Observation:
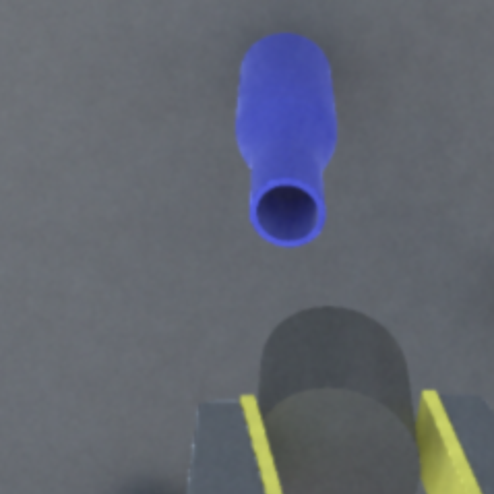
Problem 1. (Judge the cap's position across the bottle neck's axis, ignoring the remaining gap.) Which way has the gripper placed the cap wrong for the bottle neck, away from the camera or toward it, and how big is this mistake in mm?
Toward the camera, 11 mm.

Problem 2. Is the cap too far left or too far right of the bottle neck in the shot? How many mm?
Right, 5 mm

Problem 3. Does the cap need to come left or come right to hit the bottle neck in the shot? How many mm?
Left, 5 mm

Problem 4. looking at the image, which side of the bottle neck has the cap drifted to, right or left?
right
